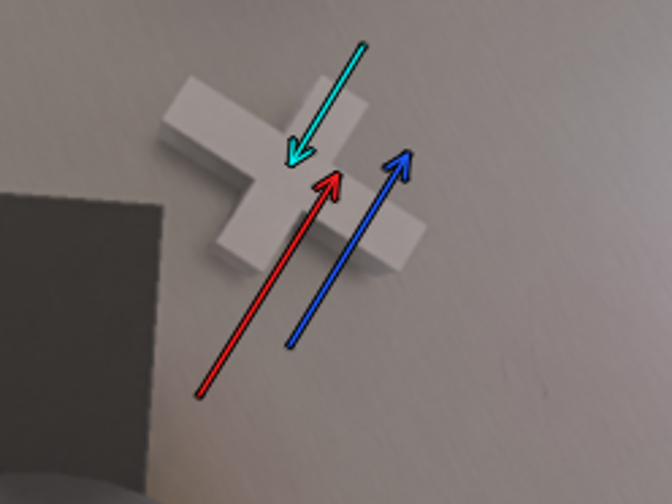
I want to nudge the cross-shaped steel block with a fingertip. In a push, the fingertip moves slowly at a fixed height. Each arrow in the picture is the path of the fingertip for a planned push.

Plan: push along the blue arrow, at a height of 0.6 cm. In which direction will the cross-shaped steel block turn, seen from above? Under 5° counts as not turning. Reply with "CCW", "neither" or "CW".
CCW
